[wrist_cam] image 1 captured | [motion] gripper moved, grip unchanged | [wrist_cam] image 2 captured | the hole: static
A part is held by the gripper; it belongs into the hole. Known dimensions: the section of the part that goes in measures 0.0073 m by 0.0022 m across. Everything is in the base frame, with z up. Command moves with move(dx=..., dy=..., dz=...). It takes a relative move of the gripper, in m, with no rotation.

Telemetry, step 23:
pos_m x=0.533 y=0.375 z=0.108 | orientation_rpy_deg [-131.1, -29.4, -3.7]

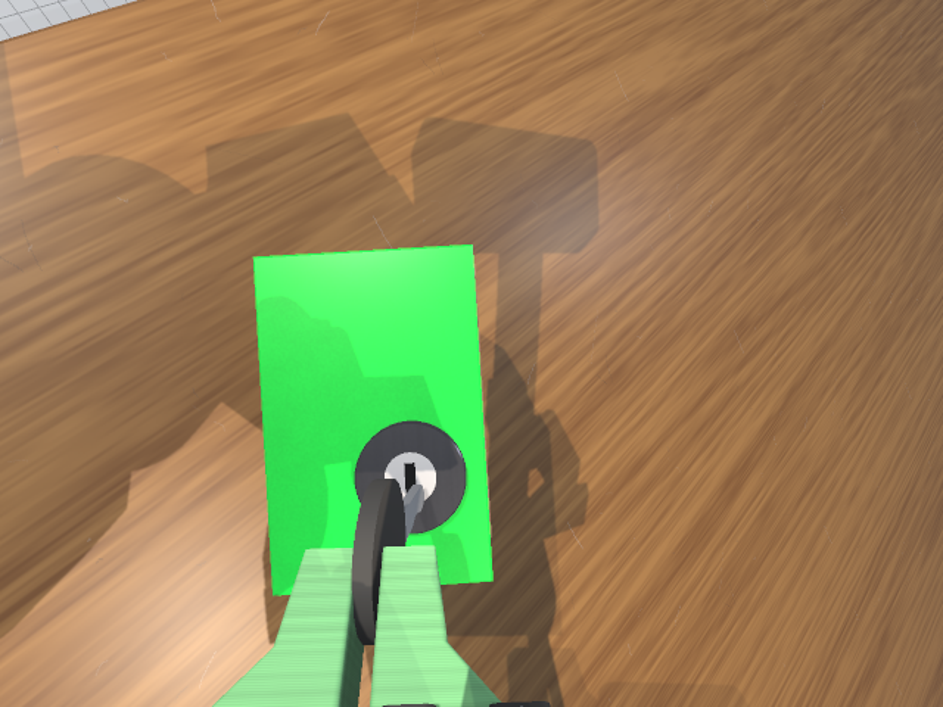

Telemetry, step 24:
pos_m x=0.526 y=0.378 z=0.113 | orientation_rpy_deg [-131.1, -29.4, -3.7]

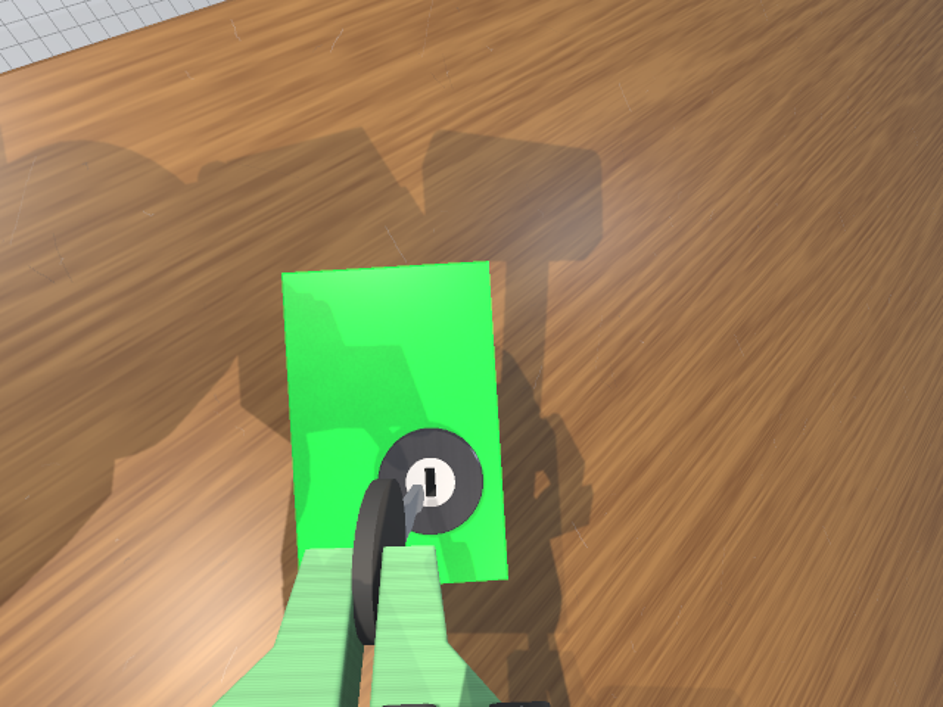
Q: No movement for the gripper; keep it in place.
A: move(dx=0.000, dy=0.000, dz=0.000)
